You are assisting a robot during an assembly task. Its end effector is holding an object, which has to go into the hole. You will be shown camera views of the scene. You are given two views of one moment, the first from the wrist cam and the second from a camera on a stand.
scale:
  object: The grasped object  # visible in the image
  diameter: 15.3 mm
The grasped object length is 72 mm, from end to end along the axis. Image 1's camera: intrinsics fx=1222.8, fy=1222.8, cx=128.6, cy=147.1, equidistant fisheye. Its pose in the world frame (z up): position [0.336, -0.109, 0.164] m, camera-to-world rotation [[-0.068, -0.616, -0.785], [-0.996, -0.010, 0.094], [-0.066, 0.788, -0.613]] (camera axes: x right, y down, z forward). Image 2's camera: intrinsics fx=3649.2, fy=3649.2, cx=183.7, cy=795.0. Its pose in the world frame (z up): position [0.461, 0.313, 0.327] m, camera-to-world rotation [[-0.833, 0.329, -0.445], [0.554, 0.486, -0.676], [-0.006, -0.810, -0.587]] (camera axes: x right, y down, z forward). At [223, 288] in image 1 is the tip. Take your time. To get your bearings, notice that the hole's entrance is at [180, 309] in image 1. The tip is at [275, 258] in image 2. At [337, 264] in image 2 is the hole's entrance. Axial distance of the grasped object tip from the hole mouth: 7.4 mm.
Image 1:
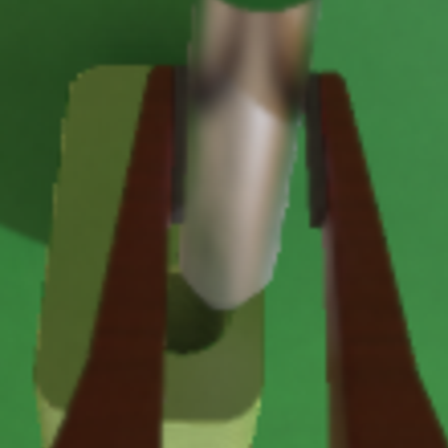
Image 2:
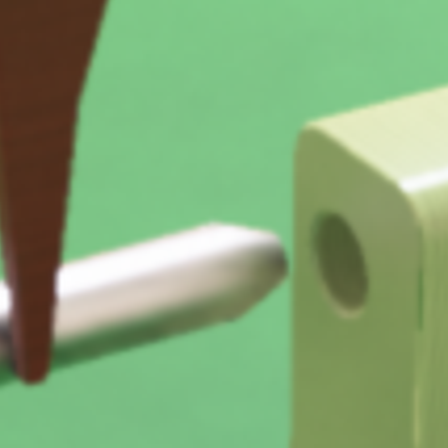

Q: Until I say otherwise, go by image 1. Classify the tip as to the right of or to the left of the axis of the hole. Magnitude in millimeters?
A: 7 mm right
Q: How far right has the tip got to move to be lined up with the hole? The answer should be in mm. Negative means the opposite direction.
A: -7
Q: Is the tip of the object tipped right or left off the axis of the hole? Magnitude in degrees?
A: 0°
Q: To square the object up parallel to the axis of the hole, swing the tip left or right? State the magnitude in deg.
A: 0°
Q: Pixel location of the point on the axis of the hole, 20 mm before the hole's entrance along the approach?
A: [185, 243]
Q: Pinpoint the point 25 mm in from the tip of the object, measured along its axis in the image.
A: [234, 199]
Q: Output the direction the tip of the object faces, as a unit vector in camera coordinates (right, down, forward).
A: [0.00, 0.61, 0.79]
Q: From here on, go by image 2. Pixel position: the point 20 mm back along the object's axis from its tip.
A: [164, 289]
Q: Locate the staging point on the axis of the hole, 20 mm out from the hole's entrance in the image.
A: [227, 295]
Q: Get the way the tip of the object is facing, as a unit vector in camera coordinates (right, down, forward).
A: [0.87, -0.30, 0.40]
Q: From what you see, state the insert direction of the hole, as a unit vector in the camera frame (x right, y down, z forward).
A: [0.87, -0.30, 0.40]
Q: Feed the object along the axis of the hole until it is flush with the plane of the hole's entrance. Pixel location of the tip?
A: [315, 247]
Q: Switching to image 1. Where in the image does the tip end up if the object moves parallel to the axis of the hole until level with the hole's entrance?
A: [220, 311]
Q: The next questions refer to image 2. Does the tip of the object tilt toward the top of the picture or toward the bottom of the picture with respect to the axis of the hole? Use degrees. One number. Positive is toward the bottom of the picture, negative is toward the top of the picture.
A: 0
